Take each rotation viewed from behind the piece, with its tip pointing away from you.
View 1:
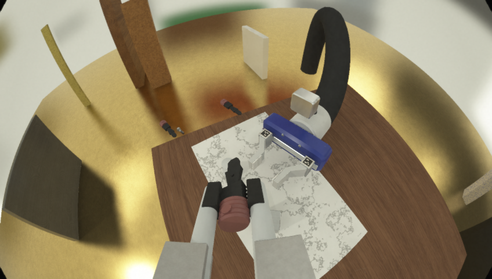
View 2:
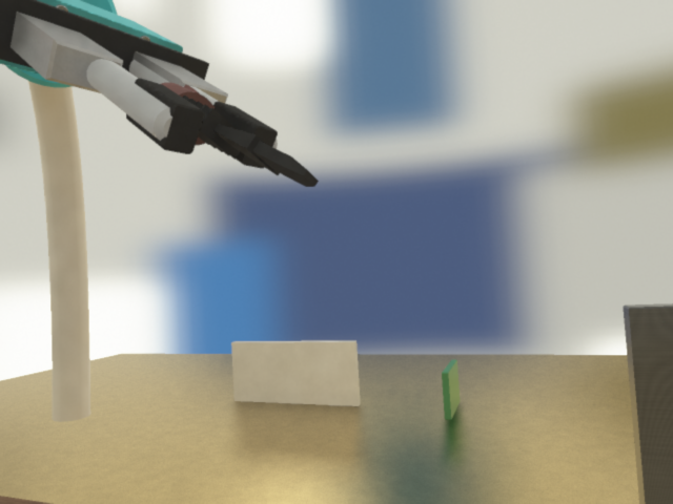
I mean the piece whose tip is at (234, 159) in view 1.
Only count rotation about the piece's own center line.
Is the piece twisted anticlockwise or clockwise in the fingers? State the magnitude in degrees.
anticlockwise, 23.1°
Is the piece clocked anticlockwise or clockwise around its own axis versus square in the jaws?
anticlockwise
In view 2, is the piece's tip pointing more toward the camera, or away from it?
toward
